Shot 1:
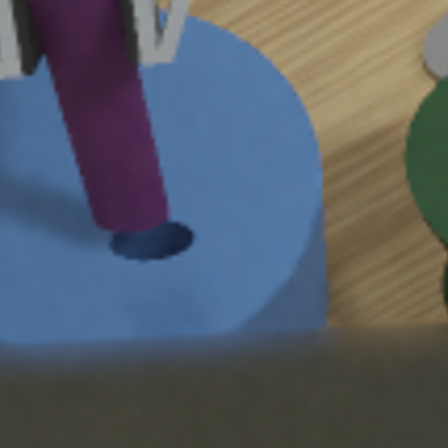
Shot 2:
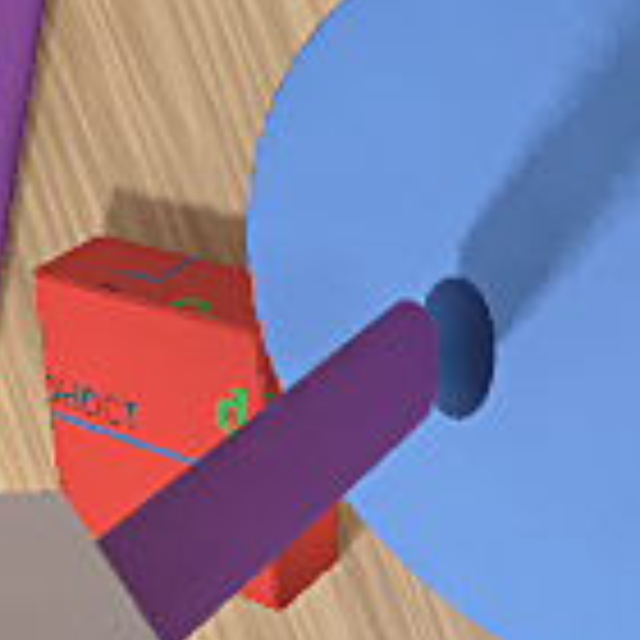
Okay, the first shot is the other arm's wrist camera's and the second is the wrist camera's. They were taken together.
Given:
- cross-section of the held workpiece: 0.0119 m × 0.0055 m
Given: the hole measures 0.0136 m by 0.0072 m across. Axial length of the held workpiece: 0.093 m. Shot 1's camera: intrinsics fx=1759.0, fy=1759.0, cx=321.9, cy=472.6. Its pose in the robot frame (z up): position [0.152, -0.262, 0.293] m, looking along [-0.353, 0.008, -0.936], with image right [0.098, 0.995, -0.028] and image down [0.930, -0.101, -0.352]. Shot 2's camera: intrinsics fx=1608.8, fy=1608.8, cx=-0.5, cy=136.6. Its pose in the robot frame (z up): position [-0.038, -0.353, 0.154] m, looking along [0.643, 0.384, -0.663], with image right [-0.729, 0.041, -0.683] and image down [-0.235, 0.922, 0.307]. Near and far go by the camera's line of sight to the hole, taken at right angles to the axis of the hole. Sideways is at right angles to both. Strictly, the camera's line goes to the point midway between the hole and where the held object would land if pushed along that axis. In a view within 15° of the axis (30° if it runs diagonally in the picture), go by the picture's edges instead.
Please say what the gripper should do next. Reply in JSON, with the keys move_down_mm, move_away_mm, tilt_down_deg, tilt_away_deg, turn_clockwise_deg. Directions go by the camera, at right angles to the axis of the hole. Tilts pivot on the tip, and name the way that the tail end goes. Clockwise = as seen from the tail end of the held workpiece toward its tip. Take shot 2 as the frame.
{"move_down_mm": 1.4, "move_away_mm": 1.7, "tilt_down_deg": -2, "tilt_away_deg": 1, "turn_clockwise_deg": 0}
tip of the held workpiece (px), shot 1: [132, 216]
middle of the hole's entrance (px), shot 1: [152, 240]
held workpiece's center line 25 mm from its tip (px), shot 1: [108, 125]
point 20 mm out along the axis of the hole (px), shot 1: [136, 176]
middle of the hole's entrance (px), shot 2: [455, 348]
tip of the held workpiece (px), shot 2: [407, 365]
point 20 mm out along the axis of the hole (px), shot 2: [324, 453]
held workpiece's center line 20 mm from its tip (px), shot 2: [272, 480]
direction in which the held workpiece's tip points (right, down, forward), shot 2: [0.66, -0.31, 0.69]
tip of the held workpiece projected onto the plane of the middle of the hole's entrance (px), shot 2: [457, 326]
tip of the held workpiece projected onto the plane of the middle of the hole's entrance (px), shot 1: [138, 241]
